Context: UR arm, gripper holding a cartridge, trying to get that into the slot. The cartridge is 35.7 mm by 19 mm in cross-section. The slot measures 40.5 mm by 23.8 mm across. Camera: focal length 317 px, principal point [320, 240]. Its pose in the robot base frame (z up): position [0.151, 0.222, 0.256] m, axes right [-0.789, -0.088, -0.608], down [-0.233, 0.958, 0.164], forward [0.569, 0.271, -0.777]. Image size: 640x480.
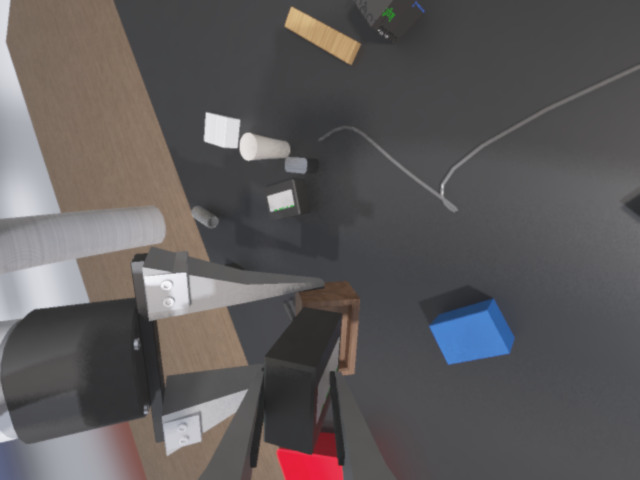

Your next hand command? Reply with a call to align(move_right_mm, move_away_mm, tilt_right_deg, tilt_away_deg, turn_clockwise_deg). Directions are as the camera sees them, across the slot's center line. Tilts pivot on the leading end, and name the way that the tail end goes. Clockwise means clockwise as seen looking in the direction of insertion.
align(4.3, 13.4, 25, 14, -1)

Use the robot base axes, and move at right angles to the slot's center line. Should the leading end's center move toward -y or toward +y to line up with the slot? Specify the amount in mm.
+y, 11 mm

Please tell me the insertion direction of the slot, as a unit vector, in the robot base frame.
[0.77, 0.00, -0.64]

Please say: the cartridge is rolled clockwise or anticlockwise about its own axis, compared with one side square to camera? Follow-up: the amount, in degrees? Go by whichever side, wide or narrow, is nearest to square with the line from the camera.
Anticlockwise, 21.6°

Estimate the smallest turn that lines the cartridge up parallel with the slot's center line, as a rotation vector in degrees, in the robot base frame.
[-1, -28, -2]

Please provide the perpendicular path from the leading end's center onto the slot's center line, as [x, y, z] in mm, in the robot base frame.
[-6.0, 10.5, -7.2]
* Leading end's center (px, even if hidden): [321, 342]
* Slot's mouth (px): [329, 340]
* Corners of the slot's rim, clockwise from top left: [309, 309], [352, 305], [348, 369], [307, 373]
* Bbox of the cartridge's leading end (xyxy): [304, 308, 340, 376]
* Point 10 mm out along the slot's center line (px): [334, 351]
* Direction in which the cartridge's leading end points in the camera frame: [0.27, -0.20, 0.94]
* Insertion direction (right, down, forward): [-0.21, -0.28, 0.94]
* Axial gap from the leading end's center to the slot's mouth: 17 mm
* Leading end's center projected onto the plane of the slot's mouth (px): [314, 324]
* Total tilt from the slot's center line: 28.3°
